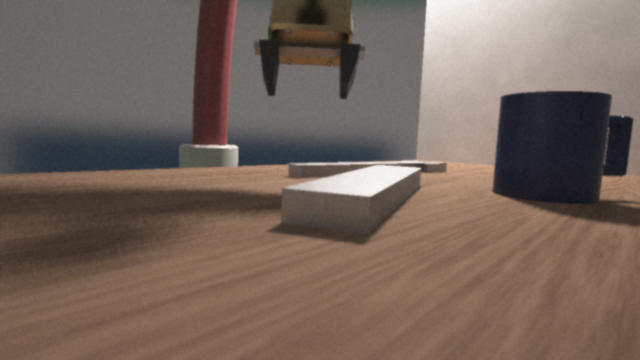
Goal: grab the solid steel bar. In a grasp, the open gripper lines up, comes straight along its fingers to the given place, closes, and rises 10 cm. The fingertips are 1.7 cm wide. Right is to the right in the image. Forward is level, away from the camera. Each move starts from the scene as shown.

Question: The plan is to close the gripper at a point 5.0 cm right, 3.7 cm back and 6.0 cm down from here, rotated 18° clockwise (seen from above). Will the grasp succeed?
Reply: Yes.

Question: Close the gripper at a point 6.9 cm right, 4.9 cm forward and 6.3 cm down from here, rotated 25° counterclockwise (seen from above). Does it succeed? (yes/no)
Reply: no

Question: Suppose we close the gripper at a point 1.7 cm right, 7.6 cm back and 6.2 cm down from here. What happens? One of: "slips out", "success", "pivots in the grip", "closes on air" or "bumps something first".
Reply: bumps something first

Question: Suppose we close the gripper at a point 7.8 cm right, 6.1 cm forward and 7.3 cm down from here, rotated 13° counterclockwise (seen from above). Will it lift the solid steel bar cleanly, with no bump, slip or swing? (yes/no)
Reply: no

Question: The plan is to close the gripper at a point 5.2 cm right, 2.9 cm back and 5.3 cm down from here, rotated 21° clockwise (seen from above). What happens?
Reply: It slips out as the fingers close.

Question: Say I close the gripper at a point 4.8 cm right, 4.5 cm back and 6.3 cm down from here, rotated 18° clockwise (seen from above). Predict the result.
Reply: It's held firmly, and lifts cleanly.
